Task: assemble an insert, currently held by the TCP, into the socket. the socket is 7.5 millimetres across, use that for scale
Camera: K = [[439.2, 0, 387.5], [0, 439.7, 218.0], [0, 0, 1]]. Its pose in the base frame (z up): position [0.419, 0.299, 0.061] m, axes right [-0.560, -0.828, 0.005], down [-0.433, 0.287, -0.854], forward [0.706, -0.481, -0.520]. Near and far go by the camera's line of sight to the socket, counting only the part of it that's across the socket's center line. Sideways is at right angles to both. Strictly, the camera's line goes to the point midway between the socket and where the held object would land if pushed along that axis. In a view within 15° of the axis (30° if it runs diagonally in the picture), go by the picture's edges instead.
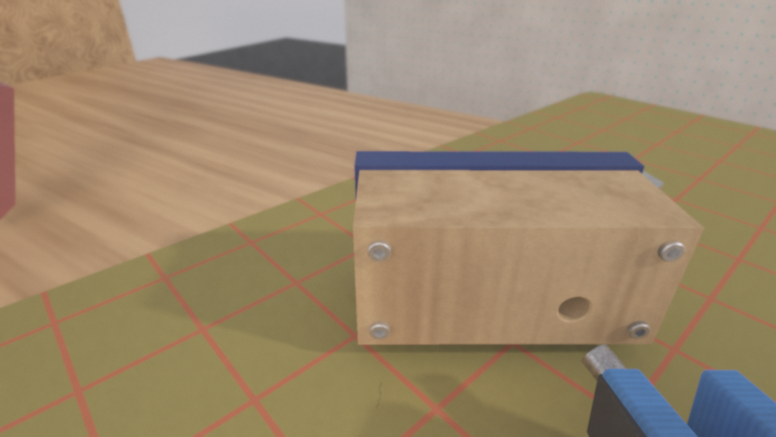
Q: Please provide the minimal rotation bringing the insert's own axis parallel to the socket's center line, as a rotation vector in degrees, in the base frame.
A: [7, 11, -23]

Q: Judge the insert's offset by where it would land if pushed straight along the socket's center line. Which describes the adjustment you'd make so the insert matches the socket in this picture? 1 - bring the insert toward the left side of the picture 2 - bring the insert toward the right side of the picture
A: 2

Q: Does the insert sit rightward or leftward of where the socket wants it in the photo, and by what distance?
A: Leftward, 1 mm

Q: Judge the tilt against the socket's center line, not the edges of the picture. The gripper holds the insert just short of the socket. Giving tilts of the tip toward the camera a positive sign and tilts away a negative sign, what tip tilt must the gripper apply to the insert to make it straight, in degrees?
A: -23.9°

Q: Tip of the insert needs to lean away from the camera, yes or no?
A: Yes

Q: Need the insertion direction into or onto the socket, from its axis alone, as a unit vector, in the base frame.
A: [0.83, -0.55, 0.00]

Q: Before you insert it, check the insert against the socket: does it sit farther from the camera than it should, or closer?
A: Closer

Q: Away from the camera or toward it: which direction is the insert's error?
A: Toward the camera.

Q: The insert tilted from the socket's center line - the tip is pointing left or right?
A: Left

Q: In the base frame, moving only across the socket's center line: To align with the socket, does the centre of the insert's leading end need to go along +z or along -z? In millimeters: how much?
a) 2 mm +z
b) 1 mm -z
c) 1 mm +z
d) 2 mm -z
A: d

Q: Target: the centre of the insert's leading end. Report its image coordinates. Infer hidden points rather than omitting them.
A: (594, 353)

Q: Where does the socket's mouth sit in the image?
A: (574, 310)

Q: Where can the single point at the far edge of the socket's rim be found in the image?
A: (579, 319)

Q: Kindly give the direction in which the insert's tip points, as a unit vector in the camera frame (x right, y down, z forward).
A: [-0.40, -0.65, 0.64]

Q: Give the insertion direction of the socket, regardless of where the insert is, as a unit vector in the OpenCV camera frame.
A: [-0.01, -0.52, 0.85]

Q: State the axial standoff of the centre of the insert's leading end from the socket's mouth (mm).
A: 15

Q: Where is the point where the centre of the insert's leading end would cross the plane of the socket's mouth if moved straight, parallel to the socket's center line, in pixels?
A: (568, 303)

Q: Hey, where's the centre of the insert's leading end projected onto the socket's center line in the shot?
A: (601, 360)
